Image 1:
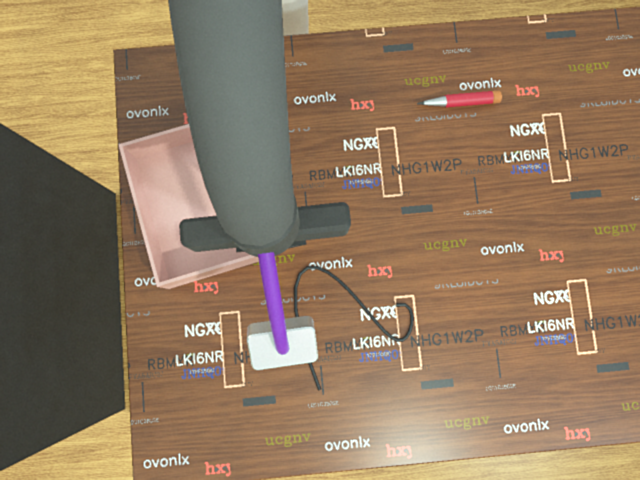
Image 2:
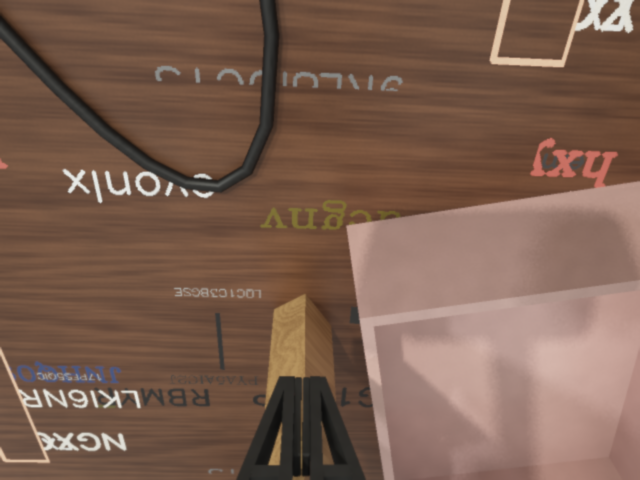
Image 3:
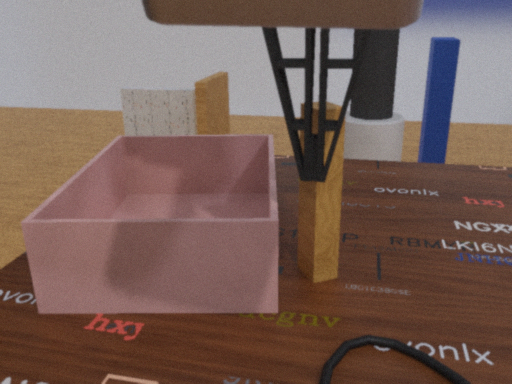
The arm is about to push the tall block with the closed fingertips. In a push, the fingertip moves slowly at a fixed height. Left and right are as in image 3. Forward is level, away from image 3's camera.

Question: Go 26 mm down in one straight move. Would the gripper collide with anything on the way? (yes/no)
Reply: no

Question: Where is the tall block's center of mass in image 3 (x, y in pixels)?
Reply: (319, 193)
